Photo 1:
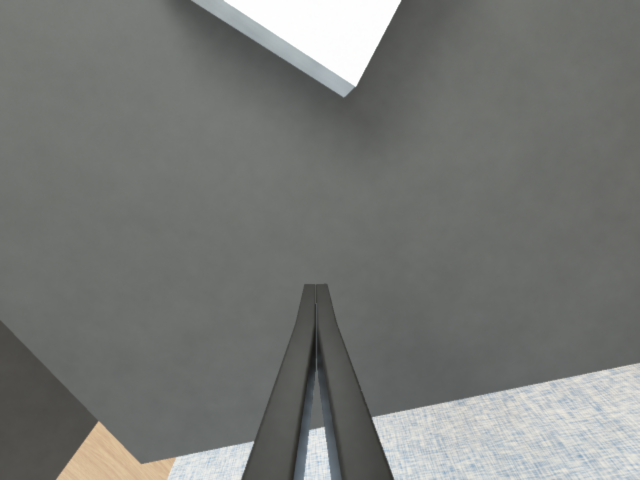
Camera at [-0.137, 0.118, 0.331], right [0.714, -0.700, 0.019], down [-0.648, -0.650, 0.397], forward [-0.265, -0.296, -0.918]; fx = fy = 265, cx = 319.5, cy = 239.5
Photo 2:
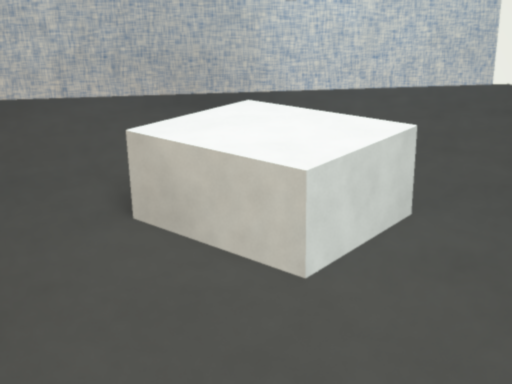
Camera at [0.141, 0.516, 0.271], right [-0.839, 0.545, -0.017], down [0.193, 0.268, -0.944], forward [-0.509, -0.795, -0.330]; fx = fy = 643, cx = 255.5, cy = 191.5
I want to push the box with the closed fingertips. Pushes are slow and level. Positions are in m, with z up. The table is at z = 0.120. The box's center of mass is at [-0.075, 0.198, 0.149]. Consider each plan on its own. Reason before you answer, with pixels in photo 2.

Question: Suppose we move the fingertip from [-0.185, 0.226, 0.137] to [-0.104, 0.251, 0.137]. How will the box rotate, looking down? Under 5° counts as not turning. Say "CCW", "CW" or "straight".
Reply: Center of mass: [271, 173]
Path: [428, 170] to [363, 204]
Looking along the push, its line passes 0.059 m left of the center of mass.
Pushing on the left turns it clockwise.
Answer: CW

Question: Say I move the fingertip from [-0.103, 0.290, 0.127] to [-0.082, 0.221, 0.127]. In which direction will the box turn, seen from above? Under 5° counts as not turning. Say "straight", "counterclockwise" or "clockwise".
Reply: Center of mass: [271, 173]
Path: [410, 243] to [302, 213]
Looking along the push, its line passes 0.001 m right of the center of mass.
That leaves almost no lever to turn it.
Answer: straight
